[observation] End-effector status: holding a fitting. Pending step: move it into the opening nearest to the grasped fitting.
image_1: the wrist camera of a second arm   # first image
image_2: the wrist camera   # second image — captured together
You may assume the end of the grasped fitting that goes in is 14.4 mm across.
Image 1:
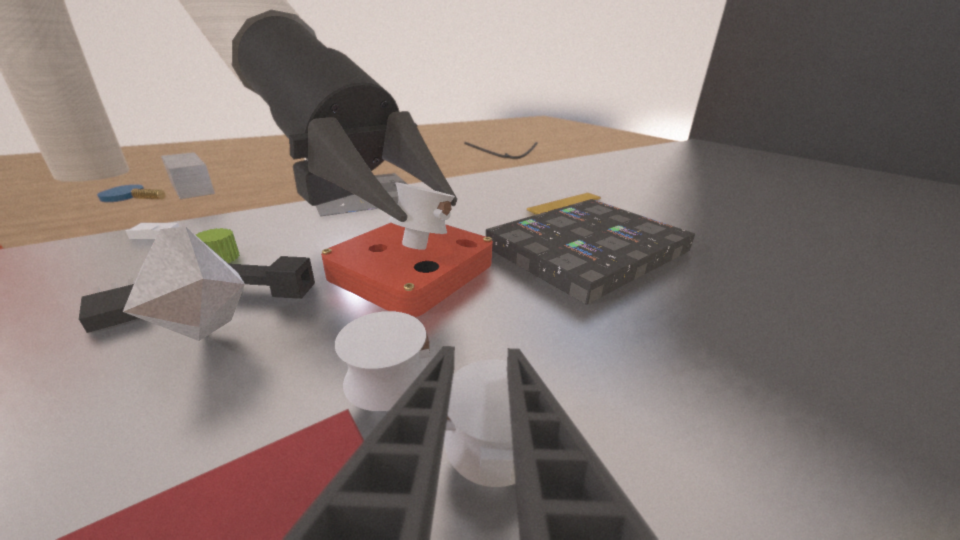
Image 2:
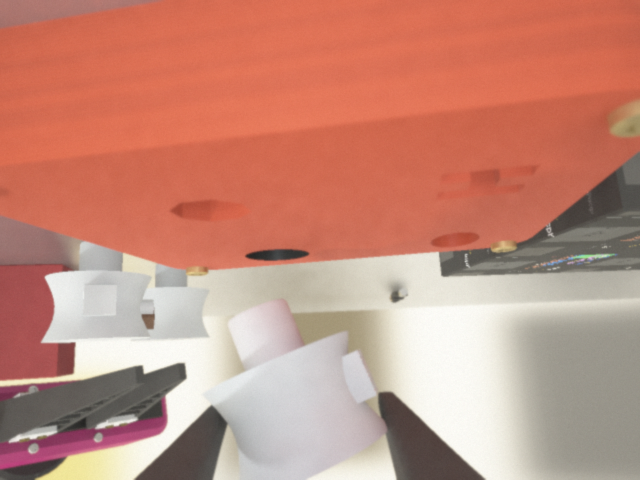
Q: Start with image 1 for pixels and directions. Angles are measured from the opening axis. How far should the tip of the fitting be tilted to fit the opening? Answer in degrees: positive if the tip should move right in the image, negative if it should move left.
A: +14°

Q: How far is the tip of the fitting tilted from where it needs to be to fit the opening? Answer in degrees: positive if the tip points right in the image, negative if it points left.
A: -14°

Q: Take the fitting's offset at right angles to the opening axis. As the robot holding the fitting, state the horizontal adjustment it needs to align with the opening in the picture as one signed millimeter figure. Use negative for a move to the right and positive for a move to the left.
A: -7 mm

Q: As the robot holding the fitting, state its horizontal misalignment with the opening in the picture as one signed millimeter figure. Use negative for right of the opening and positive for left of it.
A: +7 mm

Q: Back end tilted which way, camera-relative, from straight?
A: Away from the camera.
